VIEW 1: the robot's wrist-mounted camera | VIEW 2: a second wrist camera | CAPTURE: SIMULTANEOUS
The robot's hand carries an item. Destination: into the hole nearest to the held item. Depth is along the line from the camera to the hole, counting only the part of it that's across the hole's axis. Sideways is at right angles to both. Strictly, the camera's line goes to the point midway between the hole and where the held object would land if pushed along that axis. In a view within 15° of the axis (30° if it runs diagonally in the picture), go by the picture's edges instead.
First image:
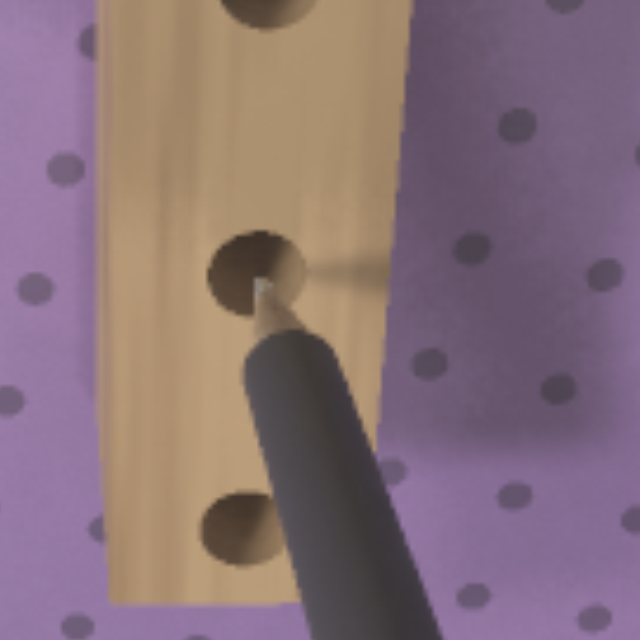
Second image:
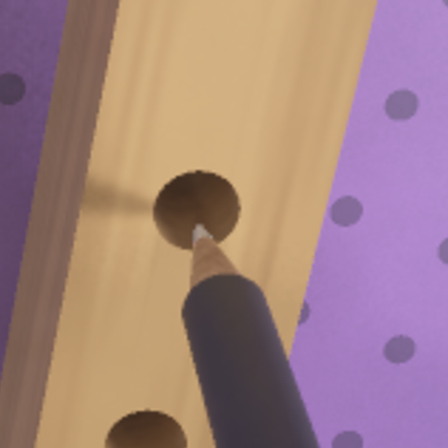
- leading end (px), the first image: x=261, y=280
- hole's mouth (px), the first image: x=257, y=275
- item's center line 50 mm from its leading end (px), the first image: x=348, y=551
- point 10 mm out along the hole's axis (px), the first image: x=268, y=320
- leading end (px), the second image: x=198, y=228
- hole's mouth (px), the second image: x=196, y=210
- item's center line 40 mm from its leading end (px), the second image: x=255, y=411
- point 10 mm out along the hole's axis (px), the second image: x=210, y=245
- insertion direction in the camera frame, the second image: [-0.02, -0.33, 0.94]
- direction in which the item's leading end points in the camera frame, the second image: [0.01, -0.37, 0.93]
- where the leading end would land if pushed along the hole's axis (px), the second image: x=194, y=218
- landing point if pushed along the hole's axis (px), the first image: x=257, y=267

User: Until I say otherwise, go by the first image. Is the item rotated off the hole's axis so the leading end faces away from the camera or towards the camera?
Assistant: away

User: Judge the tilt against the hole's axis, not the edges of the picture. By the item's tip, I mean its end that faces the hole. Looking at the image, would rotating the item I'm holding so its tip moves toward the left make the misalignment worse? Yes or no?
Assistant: Yes

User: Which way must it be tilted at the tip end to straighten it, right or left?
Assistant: right

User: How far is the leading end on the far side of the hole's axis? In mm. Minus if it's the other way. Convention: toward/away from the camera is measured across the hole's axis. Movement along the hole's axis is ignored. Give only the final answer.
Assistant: -1

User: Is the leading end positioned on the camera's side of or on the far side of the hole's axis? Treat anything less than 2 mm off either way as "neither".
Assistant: neither

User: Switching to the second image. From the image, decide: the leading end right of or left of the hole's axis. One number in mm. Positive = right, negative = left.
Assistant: -1
